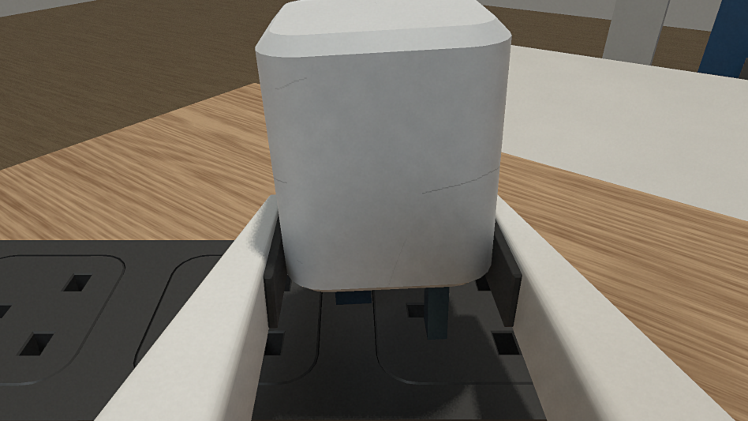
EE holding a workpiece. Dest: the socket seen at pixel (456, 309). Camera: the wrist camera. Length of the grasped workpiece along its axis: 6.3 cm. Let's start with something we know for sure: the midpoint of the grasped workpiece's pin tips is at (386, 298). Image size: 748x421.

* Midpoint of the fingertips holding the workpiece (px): (382, 214)
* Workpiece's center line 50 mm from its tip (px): (380, 83)
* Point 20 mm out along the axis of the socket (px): (465, 243)
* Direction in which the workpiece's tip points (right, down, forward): [0.06, 0.86, 0.50]
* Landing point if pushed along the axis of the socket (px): (385, 327)
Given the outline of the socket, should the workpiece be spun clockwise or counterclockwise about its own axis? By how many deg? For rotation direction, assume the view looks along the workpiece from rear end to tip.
0°
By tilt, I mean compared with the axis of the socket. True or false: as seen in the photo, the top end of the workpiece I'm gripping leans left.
True
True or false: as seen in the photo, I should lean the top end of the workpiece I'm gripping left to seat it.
False
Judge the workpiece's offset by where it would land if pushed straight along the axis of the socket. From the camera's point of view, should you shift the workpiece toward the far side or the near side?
The far side
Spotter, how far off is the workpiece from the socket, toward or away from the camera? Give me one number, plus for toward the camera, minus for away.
+9.3 mm
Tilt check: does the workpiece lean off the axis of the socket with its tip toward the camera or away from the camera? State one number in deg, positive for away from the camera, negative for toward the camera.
-1
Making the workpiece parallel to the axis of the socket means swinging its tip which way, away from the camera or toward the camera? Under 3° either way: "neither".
neither
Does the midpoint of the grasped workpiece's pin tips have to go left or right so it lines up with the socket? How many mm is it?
Right, 16.4 mm
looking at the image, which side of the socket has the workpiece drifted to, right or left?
left
